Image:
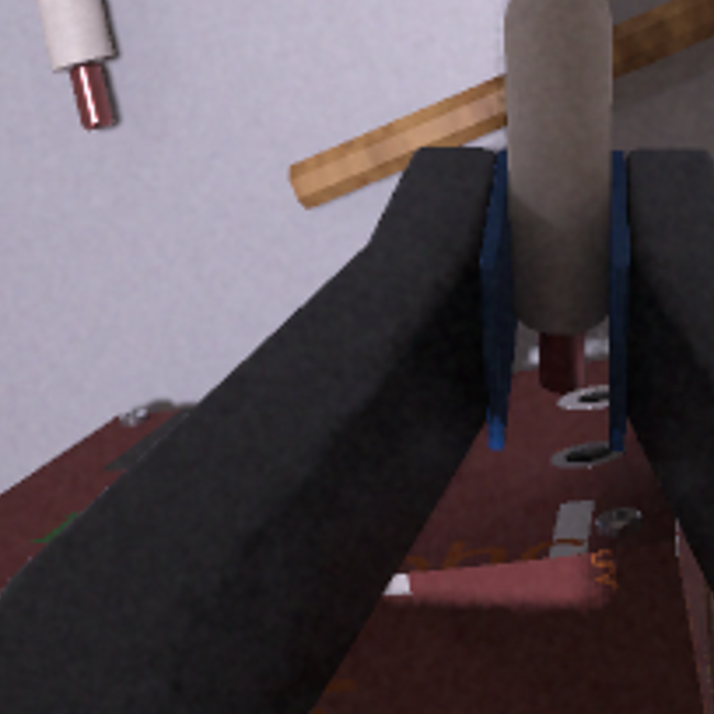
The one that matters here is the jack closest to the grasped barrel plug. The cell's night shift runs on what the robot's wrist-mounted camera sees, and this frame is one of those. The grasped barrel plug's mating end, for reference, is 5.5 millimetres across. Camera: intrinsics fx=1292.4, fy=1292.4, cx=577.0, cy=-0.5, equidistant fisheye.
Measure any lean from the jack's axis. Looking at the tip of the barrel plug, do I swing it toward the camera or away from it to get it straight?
Toward
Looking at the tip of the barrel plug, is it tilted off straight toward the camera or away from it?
Away
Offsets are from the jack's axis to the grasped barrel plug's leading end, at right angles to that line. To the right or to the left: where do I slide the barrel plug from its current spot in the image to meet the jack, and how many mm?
To the right, 1.6 mm
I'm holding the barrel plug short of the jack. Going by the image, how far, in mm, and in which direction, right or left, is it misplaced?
1.6 mm, left
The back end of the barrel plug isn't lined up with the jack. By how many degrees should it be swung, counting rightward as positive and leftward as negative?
-7°
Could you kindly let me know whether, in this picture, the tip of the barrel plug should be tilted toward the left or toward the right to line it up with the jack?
The tip should be tilted toward the right.
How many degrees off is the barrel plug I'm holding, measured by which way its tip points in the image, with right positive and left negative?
-7°
